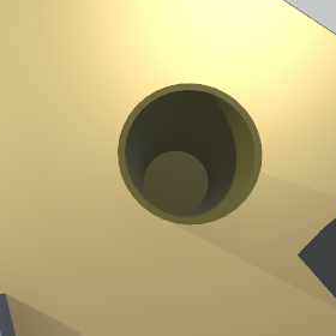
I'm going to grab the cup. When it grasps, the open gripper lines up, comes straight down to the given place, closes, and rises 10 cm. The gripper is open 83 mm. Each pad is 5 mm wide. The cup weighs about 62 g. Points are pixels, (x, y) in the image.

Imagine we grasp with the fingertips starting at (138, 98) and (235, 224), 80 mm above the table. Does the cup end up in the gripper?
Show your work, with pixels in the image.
Way in: clear.
The fingers overlap it by 20 mm from their tips.
Width at the pads: 69 mm
Once gripped, the pads press on it head-on.
Weight: about 62 g
Center of mass: (181, 170), 3 mm horizontally from the middle of where it's gripped
The pads can hold that.
Answer: Yes.
